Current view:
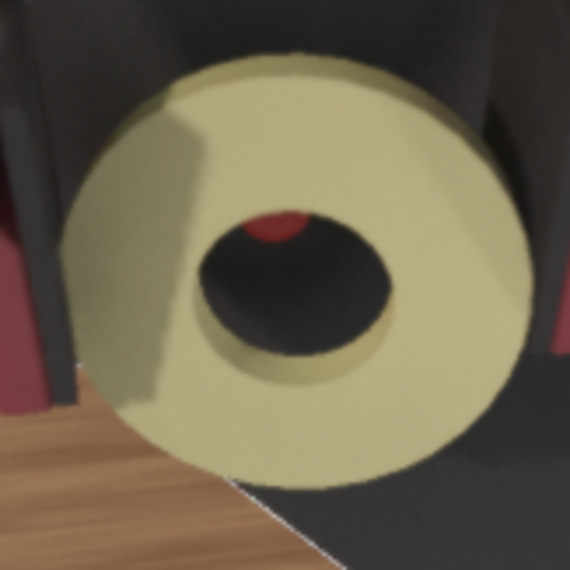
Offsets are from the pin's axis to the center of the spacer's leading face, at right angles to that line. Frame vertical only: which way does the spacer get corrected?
Toward the top
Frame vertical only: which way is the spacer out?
Toward the bottom
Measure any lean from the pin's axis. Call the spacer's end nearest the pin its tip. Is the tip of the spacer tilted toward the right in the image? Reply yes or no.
yes
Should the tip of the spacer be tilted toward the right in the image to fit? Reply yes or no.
no
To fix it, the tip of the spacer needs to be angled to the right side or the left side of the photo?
It needs to be angled to the left side.
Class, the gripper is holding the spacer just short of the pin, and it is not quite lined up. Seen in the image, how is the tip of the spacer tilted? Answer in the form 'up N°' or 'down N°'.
up 17°
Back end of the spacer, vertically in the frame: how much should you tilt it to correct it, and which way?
17°, up
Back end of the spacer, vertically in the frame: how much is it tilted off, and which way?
17°, down
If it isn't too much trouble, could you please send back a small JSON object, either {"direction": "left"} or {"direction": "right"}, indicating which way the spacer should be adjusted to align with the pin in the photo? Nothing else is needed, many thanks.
{"direction": "left"}
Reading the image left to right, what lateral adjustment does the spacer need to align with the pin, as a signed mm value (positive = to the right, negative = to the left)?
-1 mm
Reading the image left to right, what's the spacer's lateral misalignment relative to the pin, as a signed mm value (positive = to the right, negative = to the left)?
+1 mm
